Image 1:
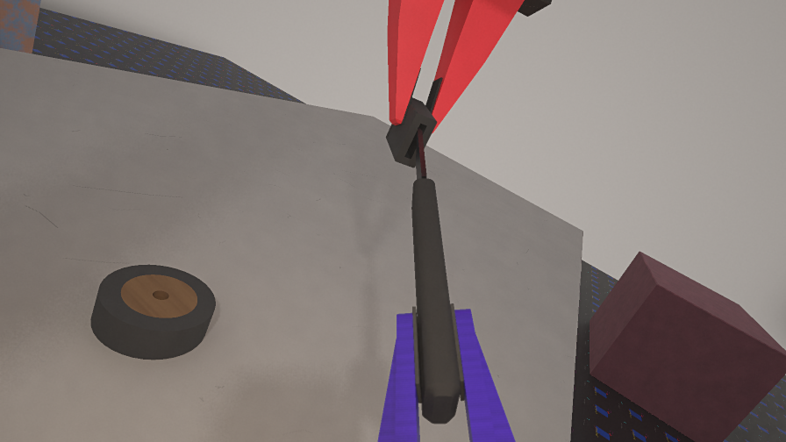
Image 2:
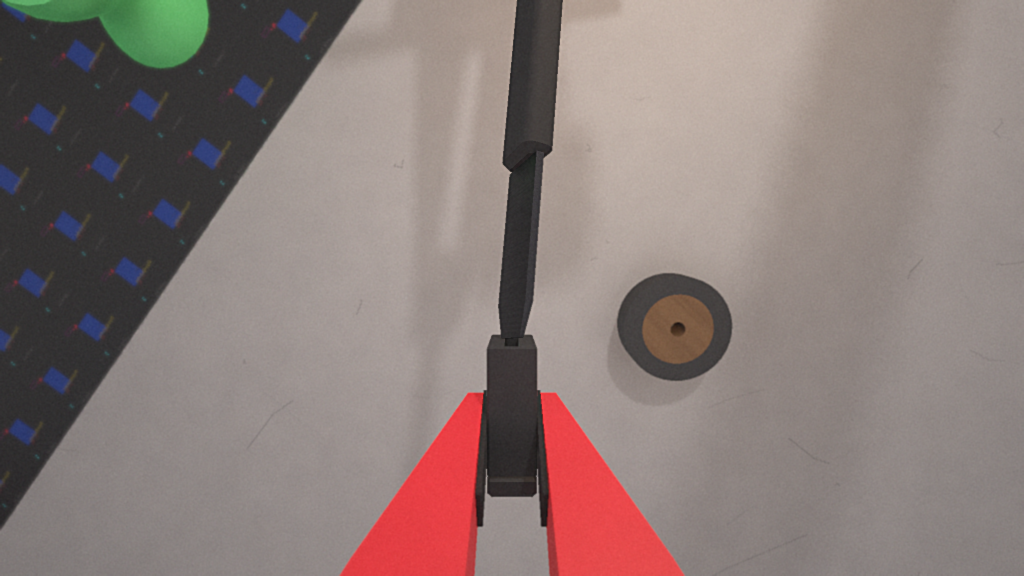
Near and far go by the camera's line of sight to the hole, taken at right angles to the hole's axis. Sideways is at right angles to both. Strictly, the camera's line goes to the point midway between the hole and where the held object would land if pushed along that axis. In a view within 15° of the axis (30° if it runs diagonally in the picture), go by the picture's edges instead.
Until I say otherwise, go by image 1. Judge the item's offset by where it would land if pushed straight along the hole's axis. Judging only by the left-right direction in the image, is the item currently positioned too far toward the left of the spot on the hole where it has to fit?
No

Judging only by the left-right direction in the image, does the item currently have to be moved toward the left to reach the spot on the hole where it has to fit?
Yes

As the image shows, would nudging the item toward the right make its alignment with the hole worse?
Yes

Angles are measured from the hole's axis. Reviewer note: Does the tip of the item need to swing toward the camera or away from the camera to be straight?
The tip needs to swing 3° away from the camera.

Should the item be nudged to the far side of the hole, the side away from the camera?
Yes

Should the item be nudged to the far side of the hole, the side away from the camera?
Yes

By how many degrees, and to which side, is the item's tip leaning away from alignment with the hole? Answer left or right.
11 degrees, right

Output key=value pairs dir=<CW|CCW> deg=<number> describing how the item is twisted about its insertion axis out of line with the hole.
dir=CCW deg=24

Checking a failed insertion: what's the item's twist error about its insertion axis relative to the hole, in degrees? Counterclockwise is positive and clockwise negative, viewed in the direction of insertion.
24°

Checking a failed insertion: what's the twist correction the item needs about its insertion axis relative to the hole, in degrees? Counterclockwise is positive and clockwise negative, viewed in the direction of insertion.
-24°

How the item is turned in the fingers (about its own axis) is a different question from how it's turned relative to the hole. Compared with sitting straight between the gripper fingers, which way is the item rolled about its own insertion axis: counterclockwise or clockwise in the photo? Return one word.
clockwise

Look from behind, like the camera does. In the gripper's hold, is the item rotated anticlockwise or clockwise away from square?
It's rotated clockwise by 8 degrees.

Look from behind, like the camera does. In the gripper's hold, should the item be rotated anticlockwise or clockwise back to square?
It should be rotated anticlockwise by 8 degrees.
